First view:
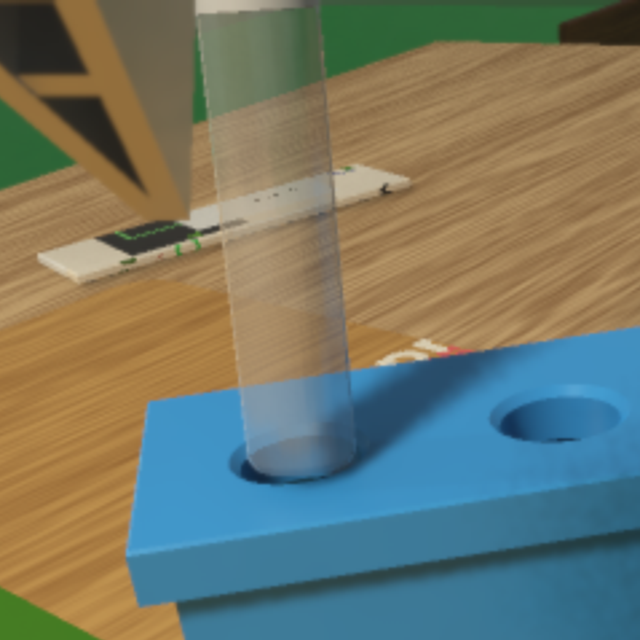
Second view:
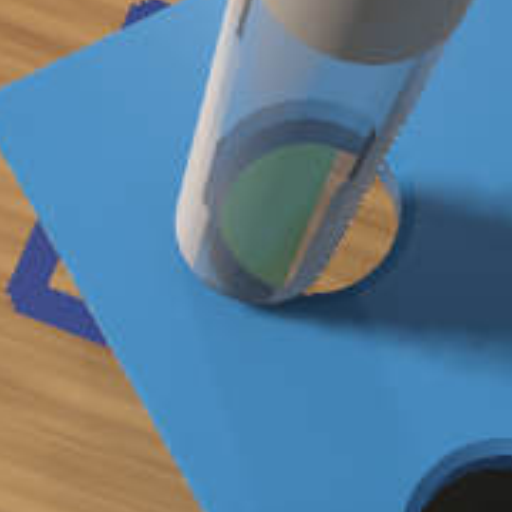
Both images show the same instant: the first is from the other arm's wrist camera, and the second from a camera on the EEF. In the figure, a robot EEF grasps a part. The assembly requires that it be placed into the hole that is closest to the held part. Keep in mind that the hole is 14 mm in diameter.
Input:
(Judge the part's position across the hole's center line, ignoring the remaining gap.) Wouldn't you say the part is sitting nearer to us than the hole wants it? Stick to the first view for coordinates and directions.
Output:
Yes
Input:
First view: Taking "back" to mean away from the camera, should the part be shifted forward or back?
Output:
back
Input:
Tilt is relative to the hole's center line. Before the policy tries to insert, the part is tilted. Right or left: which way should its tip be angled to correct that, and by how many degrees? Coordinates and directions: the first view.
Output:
Right, 4 degrees
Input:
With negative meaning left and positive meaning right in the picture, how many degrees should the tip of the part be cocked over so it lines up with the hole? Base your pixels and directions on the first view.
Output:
4°
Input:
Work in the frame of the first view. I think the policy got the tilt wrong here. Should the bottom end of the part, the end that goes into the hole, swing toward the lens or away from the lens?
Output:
away
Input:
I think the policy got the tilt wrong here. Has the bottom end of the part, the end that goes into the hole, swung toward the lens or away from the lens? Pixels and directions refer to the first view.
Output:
toward
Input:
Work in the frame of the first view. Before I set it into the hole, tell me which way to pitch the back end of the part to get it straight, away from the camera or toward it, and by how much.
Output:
Toward the camera by 8°
